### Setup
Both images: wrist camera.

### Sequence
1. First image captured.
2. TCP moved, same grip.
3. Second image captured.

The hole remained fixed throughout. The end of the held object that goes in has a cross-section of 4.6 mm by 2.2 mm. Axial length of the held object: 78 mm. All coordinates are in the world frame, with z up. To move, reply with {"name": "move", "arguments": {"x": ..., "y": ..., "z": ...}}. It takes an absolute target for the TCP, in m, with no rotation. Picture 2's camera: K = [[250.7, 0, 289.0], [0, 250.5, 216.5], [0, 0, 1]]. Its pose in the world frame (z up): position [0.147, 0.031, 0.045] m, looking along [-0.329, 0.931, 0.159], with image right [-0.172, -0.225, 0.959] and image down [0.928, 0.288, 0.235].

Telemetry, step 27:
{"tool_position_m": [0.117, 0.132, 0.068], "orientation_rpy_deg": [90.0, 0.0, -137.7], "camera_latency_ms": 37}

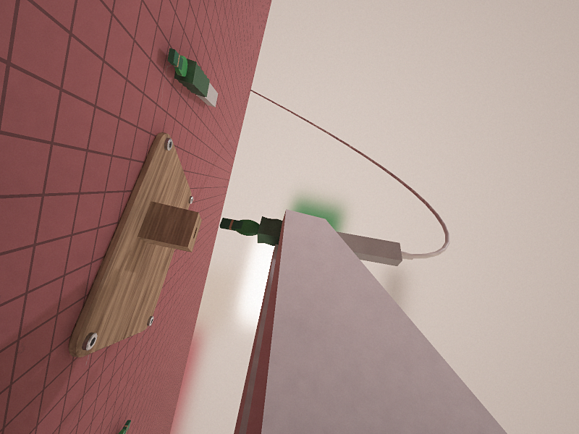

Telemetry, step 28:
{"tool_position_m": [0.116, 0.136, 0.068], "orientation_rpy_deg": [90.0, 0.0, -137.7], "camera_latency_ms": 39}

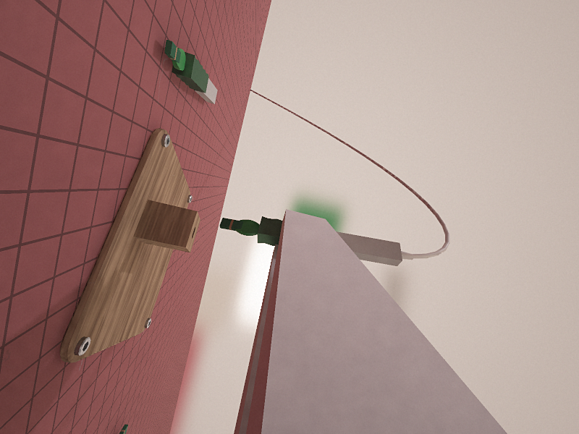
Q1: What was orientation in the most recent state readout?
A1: [90.0, 0.0, -137.7]
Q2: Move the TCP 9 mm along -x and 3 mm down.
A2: {"name": "move", "arguments": {"x": 0.107, "y": 0.136, "z": 0.065}}
